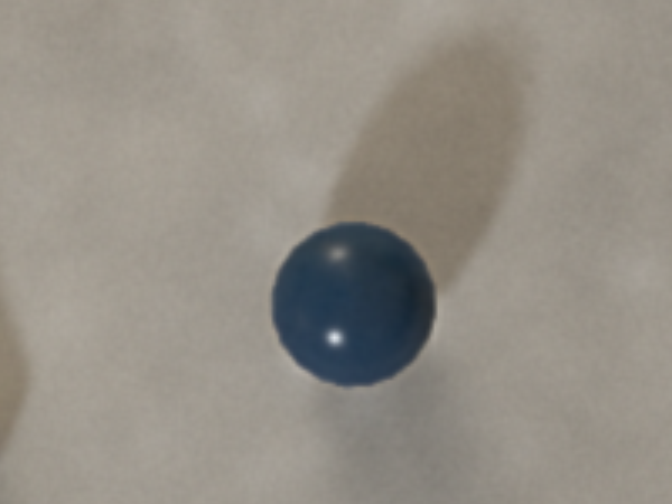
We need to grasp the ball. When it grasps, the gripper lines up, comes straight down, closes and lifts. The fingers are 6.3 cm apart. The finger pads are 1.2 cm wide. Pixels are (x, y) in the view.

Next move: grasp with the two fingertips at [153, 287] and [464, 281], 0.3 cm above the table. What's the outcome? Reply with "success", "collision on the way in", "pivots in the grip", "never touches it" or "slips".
success
